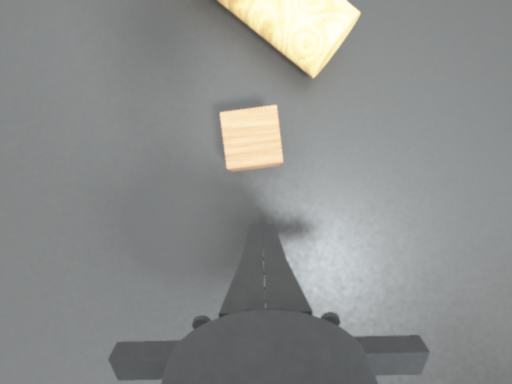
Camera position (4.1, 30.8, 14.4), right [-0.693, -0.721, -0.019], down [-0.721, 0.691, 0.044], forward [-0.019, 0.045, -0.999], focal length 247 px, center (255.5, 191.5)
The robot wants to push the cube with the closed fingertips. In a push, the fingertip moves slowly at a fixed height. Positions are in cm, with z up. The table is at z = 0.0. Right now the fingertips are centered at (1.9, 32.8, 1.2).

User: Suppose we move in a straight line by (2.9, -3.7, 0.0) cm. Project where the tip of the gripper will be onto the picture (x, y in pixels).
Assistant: (274, 149)

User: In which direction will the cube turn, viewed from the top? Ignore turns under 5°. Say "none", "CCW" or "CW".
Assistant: CCW

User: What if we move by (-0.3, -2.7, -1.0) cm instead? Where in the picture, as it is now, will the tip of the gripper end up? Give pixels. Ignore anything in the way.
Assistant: (299, 204)

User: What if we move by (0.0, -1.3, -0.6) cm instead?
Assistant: (279, 217)

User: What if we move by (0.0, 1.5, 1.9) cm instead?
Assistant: (239, 267)

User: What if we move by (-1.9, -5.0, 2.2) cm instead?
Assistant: (374, 200)

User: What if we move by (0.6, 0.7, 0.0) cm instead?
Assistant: (245, 235)

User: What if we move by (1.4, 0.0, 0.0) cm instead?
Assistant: (244, 217)

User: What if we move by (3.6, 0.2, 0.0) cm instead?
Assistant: (214, 190)
